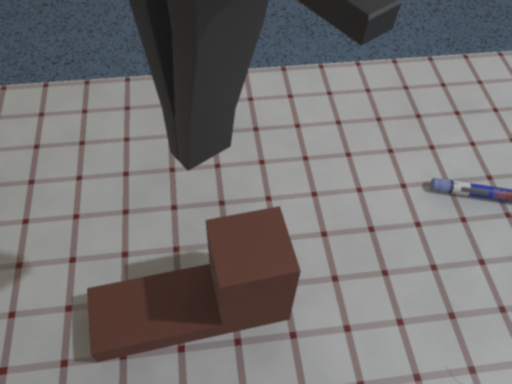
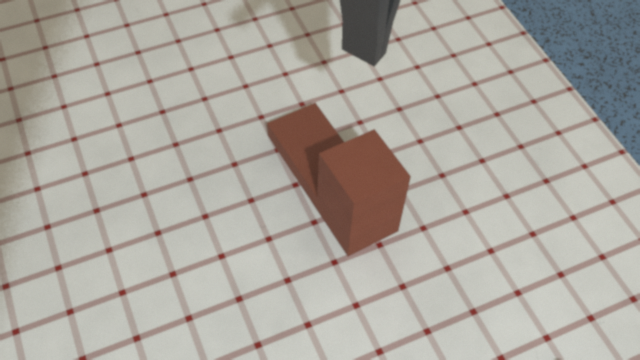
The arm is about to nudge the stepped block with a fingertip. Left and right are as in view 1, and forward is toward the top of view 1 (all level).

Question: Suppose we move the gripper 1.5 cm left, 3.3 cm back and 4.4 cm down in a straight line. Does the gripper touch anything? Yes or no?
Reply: No
